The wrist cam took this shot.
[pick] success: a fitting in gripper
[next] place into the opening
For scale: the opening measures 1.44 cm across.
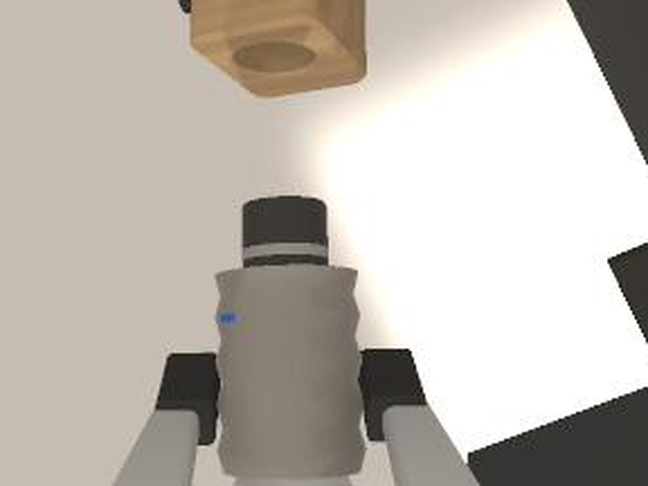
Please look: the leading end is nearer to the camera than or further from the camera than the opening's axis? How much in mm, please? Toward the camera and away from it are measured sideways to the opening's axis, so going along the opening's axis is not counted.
2 mm nearer
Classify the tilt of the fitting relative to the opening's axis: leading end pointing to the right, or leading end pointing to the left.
left
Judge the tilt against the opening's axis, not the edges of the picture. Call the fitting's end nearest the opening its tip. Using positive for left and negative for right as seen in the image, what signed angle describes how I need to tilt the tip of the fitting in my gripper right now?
-2°
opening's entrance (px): (274, 60)
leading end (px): (283, 204)
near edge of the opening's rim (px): (273, 43)
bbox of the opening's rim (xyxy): [232, 43, 315, 75]
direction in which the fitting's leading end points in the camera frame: [-0.02, -0.98, 0.17]
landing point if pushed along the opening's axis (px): (284, 55)
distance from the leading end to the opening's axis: 3 mm
